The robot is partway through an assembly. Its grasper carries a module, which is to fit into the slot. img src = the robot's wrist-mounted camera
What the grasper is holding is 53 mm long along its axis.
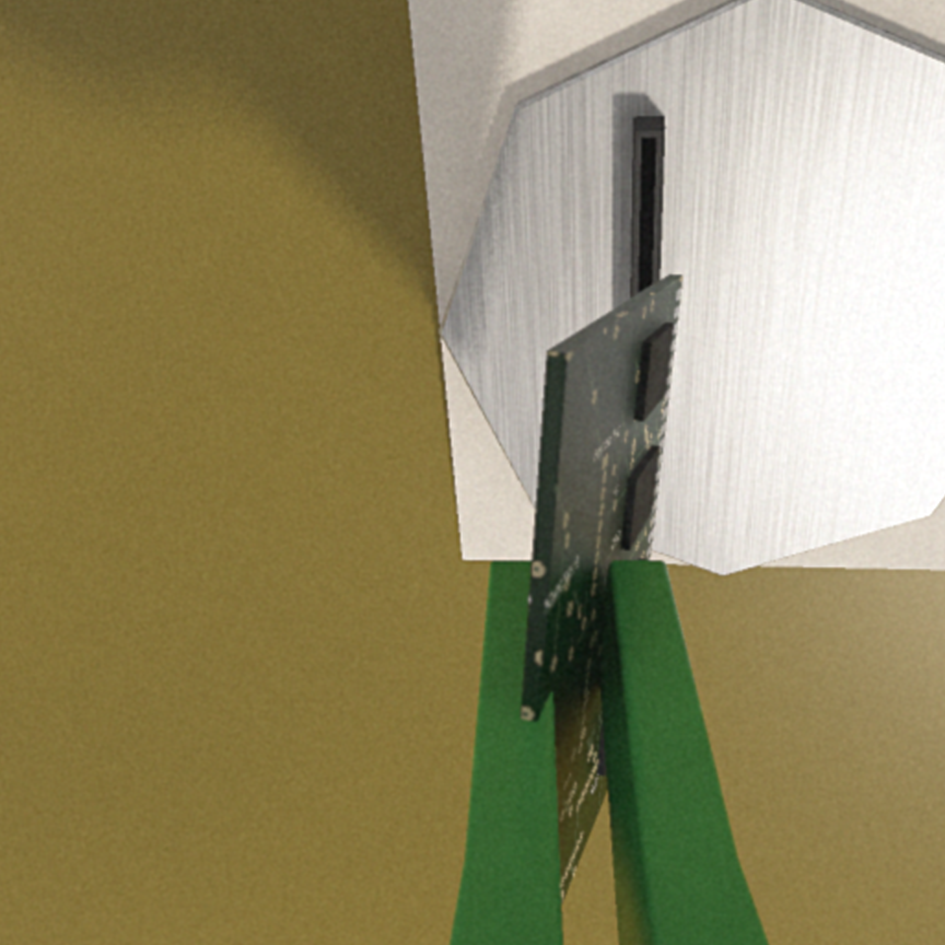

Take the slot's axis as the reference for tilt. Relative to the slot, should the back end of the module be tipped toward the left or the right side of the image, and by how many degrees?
Toward the right side, 11 degrees
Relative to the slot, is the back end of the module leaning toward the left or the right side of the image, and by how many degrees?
Toward the left side, 11 degrees
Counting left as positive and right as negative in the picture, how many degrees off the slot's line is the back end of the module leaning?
11°
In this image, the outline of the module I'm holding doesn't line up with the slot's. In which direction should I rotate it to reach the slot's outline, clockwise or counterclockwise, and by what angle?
Counterclockwise, 3°.
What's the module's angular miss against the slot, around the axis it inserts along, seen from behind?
3 degrees clockwise
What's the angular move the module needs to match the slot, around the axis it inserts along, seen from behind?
3 degrees counterclockwise
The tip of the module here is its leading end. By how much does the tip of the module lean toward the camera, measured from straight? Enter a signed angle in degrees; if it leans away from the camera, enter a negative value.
-16°
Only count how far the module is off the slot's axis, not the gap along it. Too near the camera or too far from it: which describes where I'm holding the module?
Too far from it.
